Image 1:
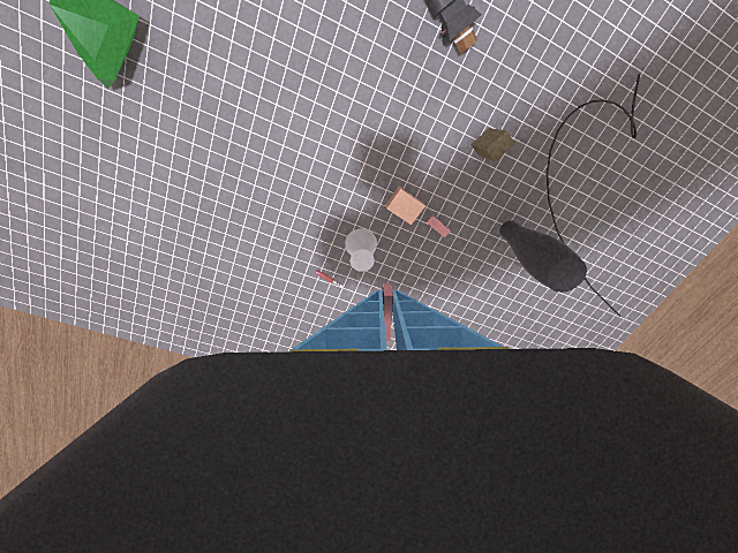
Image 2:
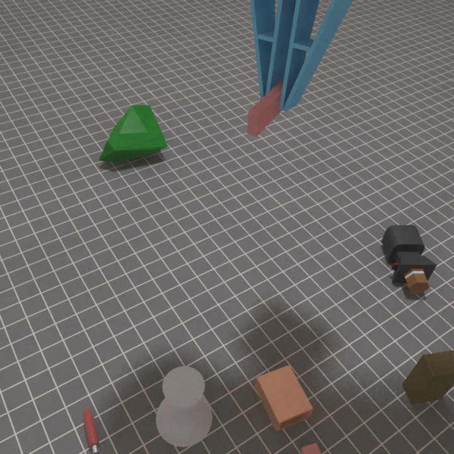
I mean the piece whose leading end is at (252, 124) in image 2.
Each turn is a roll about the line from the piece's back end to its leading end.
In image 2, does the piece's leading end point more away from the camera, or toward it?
toward
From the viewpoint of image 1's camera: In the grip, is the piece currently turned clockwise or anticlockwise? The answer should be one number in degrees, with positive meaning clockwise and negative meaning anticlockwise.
-3
